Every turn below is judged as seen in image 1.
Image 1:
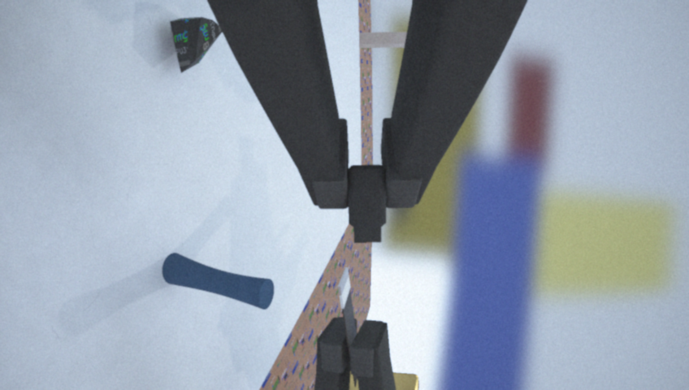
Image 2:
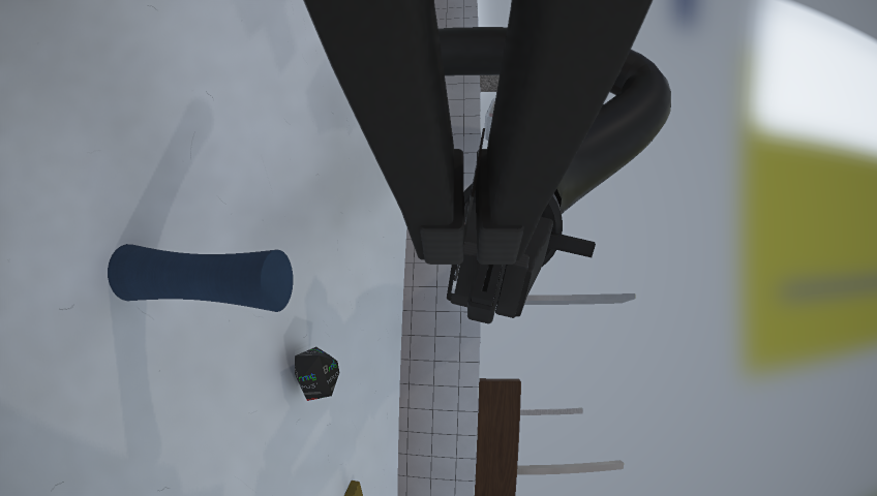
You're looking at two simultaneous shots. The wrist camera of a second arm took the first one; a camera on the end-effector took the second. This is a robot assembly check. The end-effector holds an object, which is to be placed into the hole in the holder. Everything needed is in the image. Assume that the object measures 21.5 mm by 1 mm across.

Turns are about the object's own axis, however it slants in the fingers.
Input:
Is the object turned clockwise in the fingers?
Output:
no
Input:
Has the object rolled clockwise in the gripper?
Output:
no
